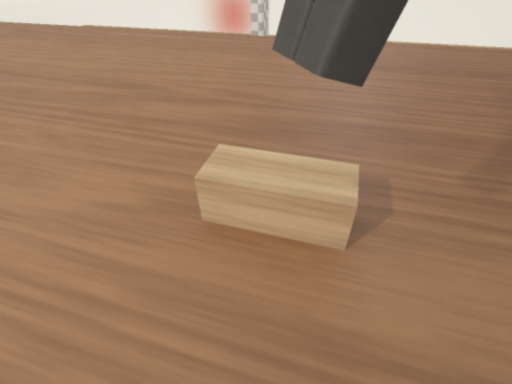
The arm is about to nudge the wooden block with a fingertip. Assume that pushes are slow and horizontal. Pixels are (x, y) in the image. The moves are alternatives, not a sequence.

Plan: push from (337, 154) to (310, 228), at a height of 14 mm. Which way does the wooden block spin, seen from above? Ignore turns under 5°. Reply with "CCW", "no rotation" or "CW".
CW

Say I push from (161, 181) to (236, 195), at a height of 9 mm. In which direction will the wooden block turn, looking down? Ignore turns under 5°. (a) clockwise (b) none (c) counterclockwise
b

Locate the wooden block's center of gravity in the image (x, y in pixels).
(277, 193)

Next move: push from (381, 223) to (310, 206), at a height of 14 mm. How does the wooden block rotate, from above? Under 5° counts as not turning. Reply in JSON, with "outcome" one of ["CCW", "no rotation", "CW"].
{"outcome": "no rotation"}

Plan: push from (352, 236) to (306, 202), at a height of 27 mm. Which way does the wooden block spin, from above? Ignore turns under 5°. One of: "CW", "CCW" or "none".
CCW

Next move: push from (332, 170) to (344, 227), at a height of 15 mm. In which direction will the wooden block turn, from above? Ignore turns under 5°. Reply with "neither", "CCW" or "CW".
CW

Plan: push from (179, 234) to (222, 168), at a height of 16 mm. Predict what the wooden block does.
It slides, and turns clockwise by about 45° (seen from above).

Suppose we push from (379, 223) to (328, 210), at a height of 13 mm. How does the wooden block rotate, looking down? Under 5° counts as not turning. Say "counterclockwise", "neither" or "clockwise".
neither

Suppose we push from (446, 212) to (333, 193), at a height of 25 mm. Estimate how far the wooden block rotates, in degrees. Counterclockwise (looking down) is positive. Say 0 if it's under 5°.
0

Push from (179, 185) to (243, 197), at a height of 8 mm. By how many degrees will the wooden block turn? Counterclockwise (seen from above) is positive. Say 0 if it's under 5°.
0
